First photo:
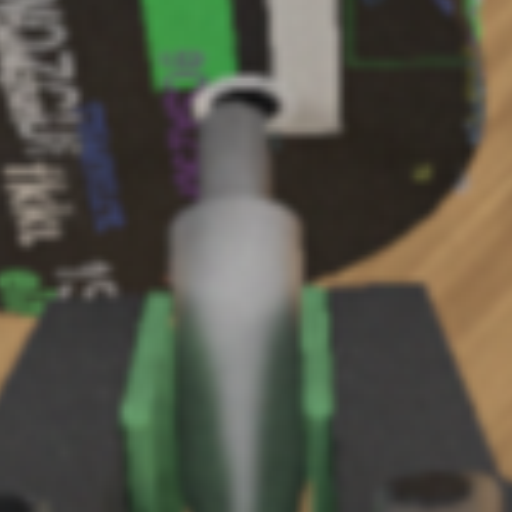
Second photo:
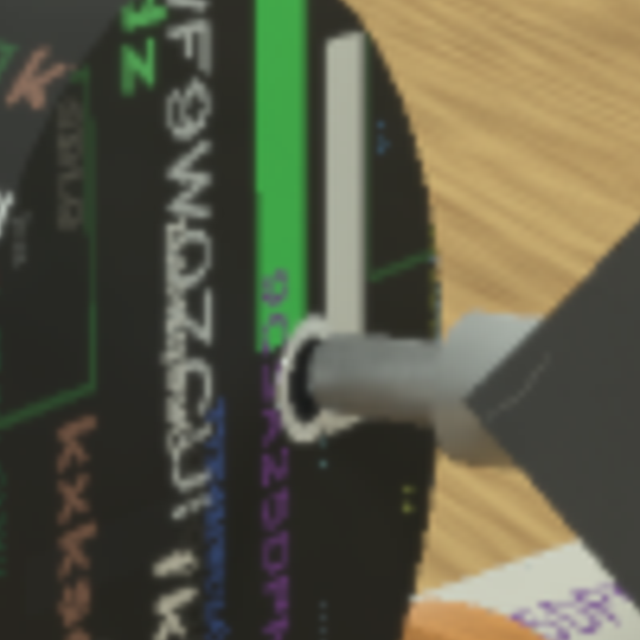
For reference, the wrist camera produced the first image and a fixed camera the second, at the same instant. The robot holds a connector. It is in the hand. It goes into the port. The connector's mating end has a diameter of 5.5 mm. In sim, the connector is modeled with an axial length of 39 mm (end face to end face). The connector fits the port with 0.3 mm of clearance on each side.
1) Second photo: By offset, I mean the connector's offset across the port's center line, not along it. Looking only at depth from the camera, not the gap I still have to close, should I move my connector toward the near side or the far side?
Toward the far side.

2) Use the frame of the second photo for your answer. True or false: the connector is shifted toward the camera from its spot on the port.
True
